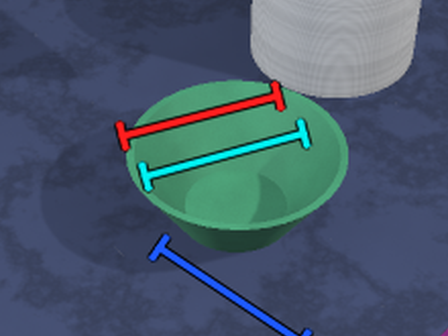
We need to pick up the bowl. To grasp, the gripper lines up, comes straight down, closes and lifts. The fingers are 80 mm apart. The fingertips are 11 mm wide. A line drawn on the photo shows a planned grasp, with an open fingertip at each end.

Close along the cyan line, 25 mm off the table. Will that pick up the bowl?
No
